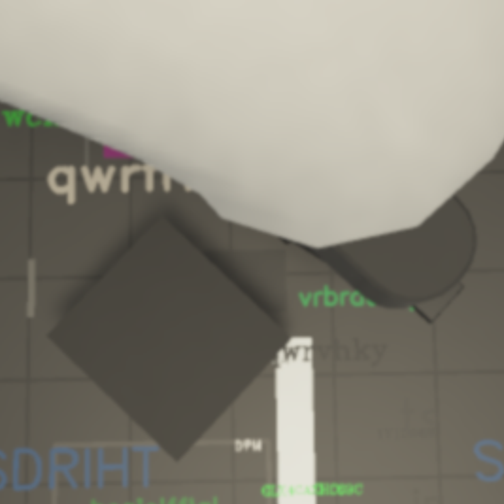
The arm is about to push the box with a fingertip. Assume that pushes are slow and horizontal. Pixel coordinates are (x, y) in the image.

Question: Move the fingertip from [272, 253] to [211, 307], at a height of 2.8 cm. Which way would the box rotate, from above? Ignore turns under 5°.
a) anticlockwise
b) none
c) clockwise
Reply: b
